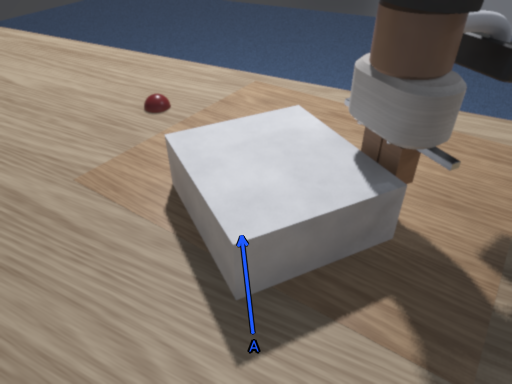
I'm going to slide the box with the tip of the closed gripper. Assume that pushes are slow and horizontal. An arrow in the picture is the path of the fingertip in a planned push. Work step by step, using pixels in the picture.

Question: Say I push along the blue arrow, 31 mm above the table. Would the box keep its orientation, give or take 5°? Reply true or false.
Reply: Center of mass: [273, 184]
Path: [252, 332] to [241, 236]
Looking along the push, its line passes 32 mm left of the center of mass.
Pushing on the left turns it clockwise.
Answer: false
